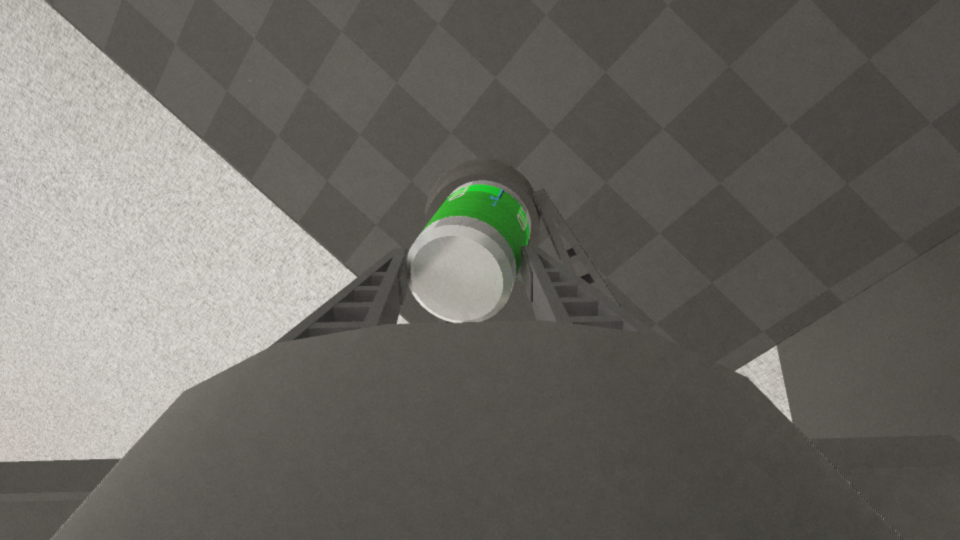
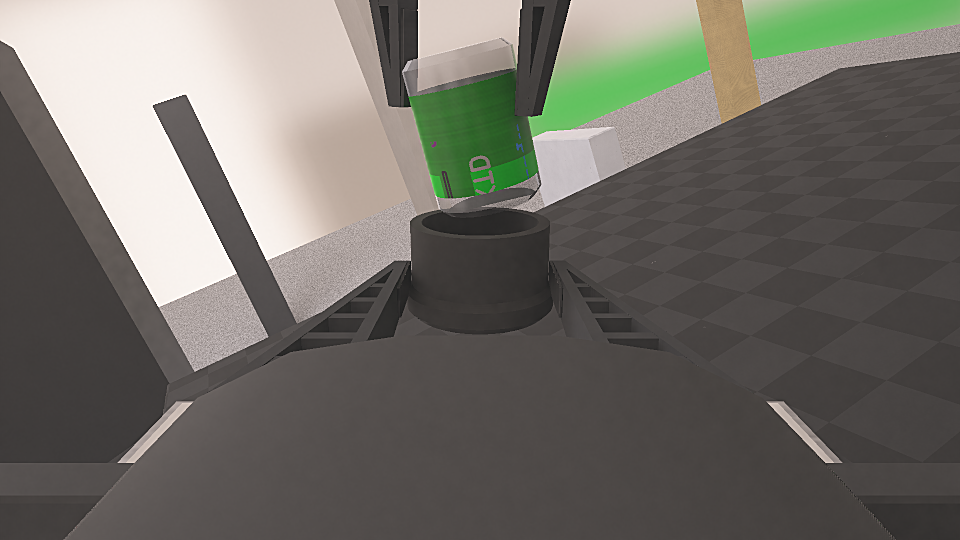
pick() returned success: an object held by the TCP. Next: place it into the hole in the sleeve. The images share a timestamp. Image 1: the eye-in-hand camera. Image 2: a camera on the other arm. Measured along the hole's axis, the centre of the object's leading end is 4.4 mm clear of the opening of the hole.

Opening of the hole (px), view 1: (482, 231)
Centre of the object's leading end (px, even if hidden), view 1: (486, 222)
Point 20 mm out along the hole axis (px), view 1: (481, 249)
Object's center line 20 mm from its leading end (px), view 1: (472, 249)
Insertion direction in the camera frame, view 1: [0.01, -0.31, 0.95]
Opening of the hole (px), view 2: (479, 221)
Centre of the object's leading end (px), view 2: (491, 202)
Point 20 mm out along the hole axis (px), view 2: (479, 142)
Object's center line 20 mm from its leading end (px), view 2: (473, 125)
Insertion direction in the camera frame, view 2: [0.00, 0.95, 0.30]
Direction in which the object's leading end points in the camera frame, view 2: [0.23, 0.91, 0.35]
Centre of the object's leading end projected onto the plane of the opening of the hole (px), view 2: (491, 218)
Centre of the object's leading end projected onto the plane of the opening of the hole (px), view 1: (486, 218)
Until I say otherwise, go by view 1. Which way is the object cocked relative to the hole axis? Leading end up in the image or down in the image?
Up
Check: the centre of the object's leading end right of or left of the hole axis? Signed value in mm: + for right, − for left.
1
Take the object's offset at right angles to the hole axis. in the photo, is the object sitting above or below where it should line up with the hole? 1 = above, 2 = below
1
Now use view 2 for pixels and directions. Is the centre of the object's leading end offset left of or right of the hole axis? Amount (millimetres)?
Right, 3 mm
